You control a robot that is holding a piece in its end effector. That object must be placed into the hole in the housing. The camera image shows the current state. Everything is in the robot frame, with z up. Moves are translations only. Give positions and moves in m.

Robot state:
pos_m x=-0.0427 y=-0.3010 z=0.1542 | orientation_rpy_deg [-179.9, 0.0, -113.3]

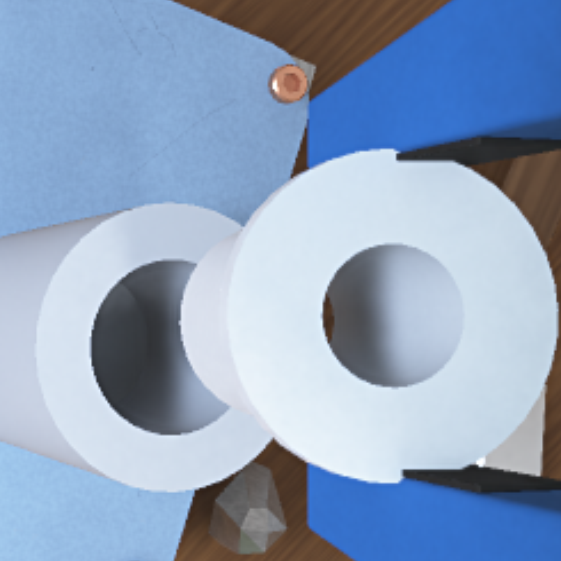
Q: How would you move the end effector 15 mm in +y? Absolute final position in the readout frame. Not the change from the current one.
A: x=-0.0427 y=-0.2860 z=0.1542
